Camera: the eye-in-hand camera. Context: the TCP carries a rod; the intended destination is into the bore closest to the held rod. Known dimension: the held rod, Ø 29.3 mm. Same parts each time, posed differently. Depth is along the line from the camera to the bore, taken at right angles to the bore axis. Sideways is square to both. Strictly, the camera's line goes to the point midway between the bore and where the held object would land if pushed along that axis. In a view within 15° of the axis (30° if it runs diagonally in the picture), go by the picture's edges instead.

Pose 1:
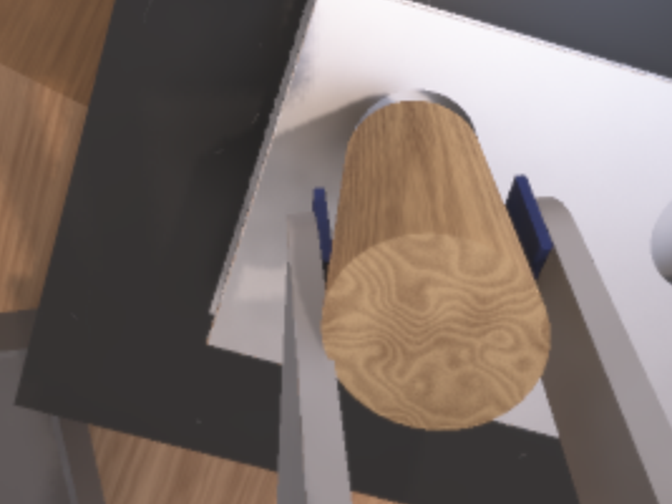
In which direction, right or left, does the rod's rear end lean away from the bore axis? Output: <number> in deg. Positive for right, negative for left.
-10

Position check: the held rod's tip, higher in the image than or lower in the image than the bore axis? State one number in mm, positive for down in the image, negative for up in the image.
-2.4

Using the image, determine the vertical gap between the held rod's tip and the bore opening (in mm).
15.6 mm

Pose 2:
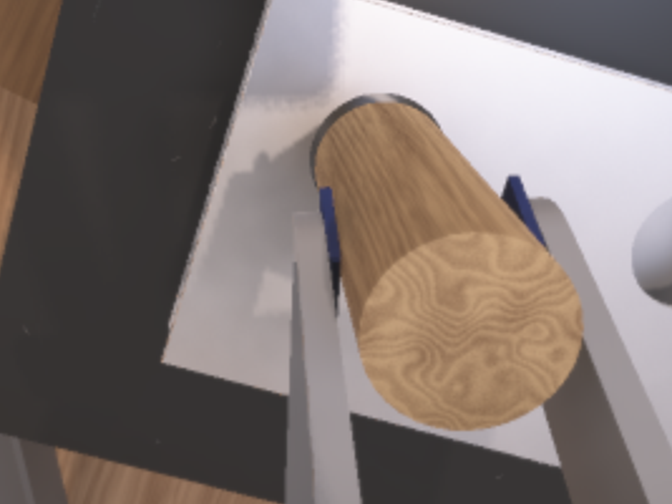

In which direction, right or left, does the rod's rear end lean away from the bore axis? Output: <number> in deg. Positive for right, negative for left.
0

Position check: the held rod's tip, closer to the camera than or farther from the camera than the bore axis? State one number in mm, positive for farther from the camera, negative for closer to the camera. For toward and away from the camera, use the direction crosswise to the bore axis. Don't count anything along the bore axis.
0.0

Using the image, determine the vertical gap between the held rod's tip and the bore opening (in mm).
4.8 mm

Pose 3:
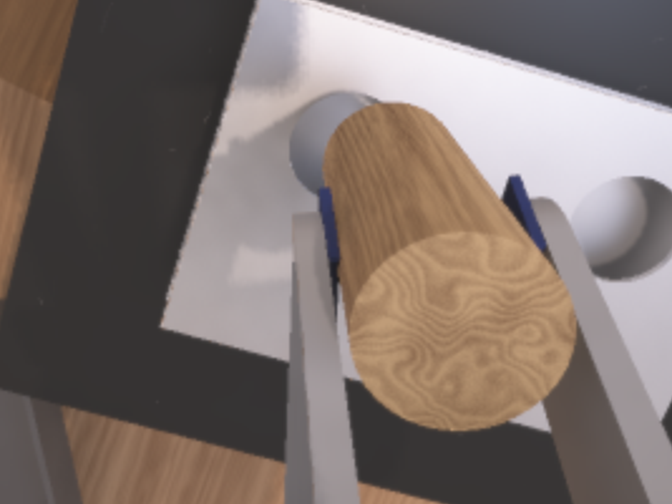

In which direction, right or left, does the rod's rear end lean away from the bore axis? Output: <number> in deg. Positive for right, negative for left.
-2

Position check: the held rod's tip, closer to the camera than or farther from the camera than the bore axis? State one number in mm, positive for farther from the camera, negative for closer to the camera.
-3.4

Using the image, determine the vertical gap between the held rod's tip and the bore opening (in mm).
29.2 mm

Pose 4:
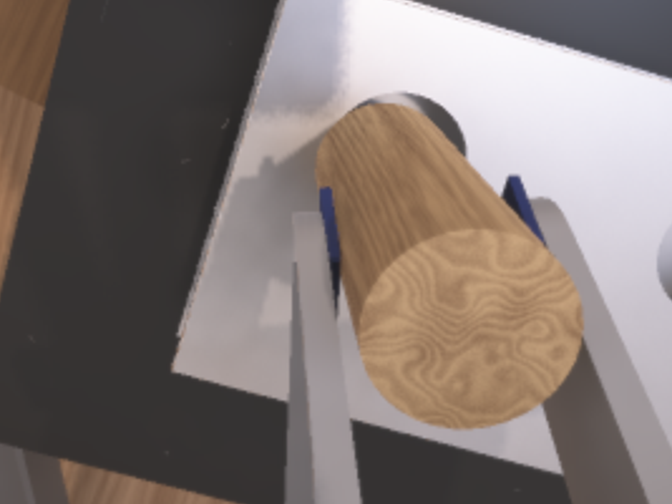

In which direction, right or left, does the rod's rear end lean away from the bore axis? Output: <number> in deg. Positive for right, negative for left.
0

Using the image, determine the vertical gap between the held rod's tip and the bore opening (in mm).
0.2 mm
